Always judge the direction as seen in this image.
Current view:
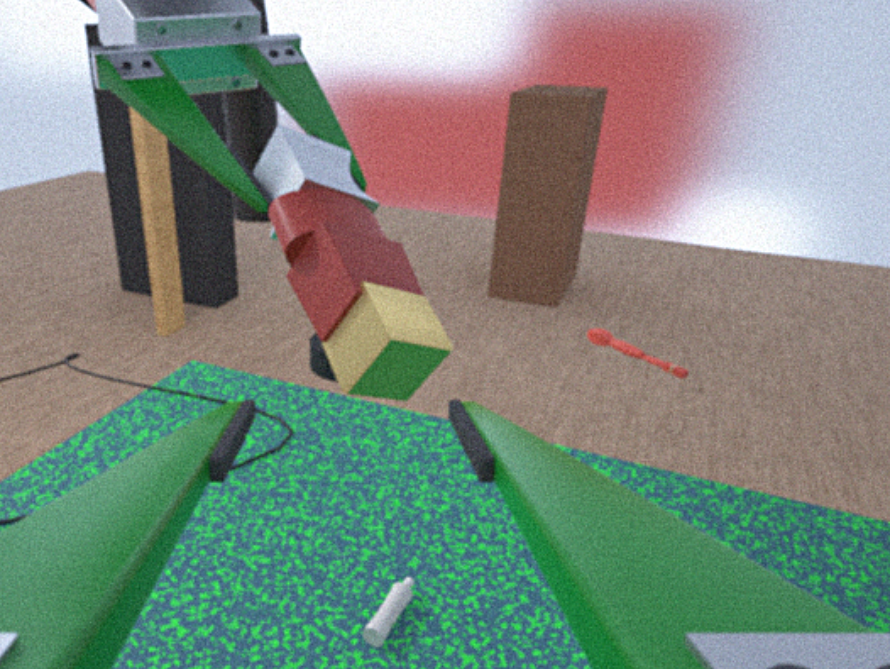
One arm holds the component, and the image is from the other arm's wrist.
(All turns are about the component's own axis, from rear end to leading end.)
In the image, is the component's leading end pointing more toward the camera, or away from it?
toward
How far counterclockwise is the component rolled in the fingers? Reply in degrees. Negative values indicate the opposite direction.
-23
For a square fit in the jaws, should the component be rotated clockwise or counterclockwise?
counterclockwise
